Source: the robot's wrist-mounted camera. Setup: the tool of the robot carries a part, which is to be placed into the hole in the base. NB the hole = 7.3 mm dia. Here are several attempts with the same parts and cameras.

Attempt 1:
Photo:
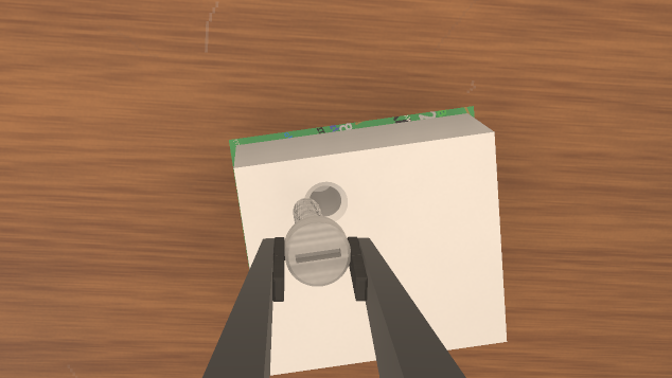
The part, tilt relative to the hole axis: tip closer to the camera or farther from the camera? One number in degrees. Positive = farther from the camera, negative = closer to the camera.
6

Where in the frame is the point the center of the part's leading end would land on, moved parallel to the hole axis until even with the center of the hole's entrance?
[304, 203]

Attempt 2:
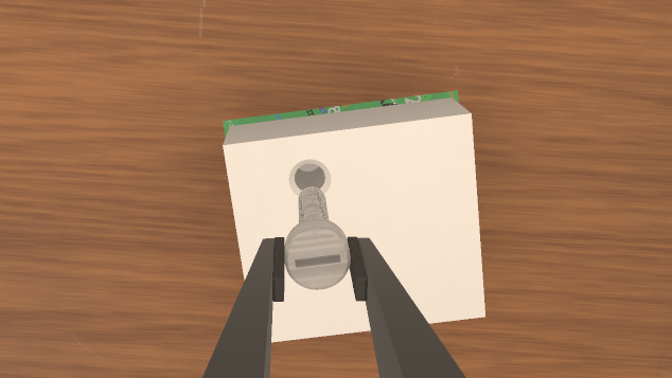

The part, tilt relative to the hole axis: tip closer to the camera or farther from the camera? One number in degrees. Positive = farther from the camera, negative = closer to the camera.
0

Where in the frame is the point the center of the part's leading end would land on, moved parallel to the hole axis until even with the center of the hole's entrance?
[310, 179]

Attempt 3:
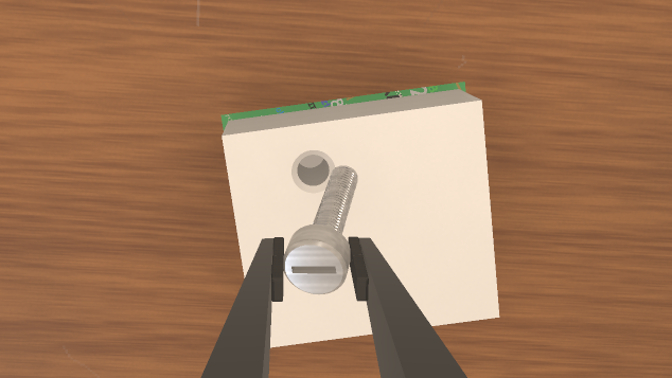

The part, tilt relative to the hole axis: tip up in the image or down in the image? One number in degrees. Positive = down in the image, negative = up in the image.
-15

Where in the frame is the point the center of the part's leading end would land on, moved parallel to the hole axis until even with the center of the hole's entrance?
[341, 167]

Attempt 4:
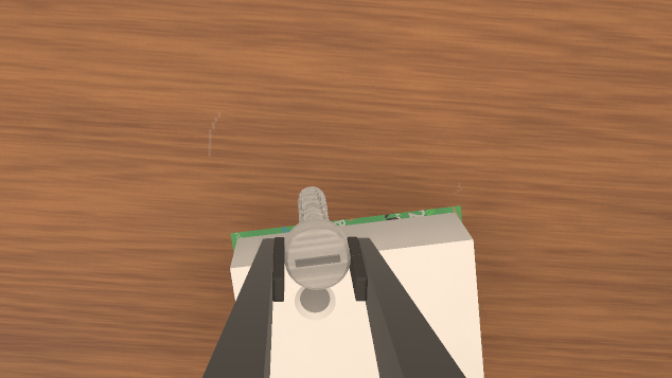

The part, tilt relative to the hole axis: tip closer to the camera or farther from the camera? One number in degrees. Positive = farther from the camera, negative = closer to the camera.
-1

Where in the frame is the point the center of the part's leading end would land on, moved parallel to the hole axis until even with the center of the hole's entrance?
[311, 184]

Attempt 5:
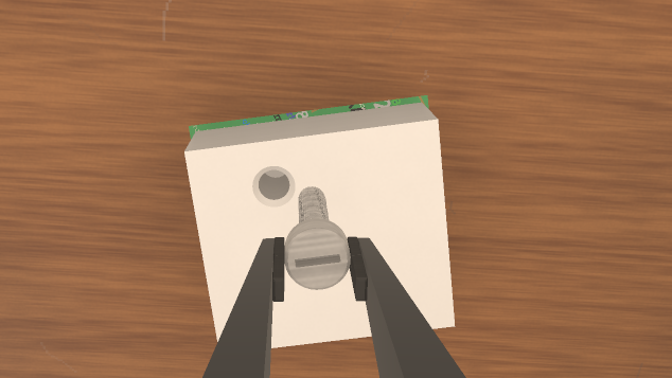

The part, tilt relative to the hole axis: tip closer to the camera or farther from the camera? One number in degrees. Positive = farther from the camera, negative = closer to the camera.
0

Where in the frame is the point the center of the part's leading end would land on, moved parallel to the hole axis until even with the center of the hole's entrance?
[310, 184]

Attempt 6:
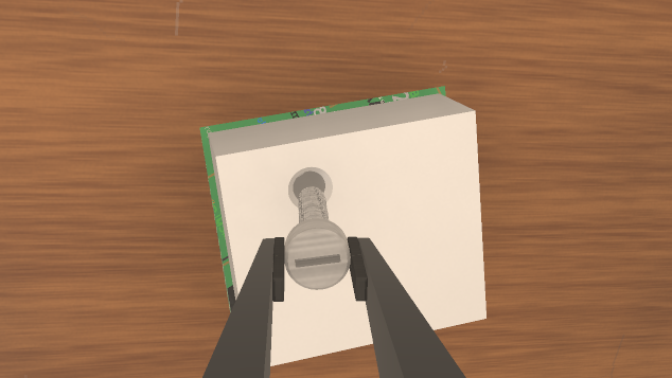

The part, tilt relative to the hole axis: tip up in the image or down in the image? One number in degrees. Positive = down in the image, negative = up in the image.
1

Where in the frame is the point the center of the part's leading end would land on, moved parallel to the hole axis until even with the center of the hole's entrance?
[310, 197]

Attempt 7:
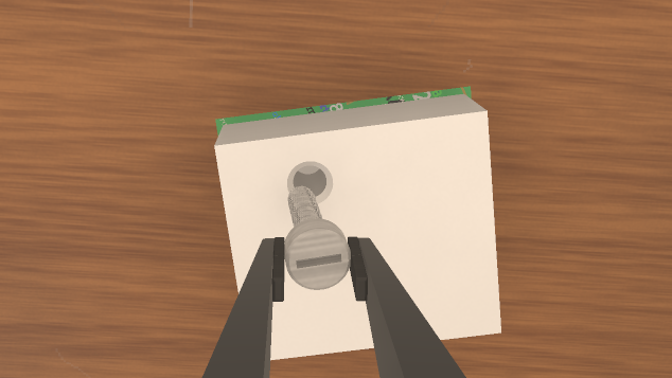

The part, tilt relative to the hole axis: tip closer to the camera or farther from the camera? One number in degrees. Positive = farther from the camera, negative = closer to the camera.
-1

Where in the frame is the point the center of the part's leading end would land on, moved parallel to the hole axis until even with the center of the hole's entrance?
[301, 198]
